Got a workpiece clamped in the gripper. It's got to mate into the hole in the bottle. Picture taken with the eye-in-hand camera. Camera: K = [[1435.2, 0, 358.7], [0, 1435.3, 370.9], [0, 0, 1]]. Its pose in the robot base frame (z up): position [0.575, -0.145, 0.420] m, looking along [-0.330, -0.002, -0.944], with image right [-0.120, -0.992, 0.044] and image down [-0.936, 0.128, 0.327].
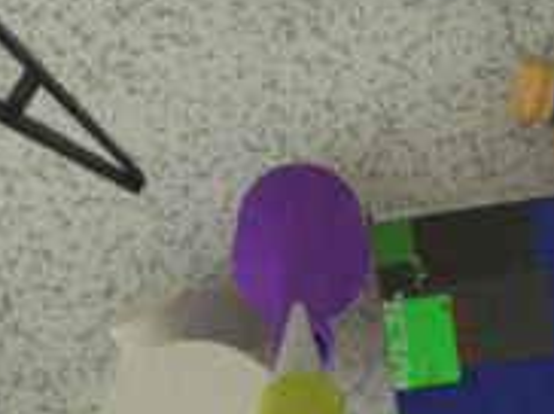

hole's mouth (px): [302, 350]
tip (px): [298, 307]
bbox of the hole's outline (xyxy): [279, 328, 325, 371]
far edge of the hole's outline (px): [303, 371]
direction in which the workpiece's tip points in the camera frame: [-0.04, -0.33, 0.94]
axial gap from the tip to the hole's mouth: 69.9 mm
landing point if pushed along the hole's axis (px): [297, 214]
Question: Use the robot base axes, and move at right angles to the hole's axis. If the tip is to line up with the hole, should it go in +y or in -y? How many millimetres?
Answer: +y, 2.9 mm
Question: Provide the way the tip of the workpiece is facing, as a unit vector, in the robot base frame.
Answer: [0.00, 0.00, -1.00]
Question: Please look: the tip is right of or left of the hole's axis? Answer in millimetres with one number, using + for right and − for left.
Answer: -0.7
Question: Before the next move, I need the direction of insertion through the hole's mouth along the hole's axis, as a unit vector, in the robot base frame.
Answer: [0.00, 0.00, -1.00]
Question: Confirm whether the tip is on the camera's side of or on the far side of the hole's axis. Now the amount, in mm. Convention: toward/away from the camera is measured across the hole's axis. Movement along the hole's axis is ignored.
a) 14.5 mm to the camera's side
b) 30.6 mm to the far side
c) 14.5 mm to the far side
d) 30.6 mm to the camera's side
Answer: d
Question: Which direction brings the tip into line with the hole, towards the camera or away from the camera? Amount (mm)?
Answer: away, 30.6 mm
